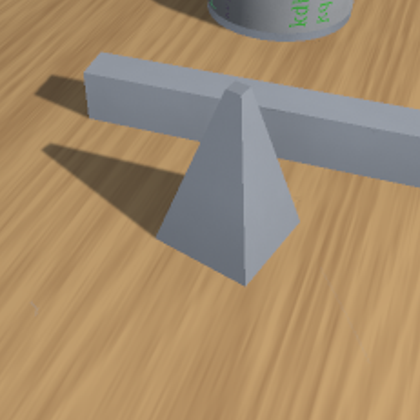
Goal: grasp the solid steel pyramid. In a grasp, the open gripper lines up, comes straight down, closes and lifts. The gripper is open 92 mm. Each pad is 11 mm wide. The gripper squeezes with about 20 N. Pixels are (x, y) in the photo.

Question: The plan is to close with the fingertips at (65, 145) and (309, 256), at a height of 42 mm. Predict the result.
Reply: The fingers miss it, and close on air.
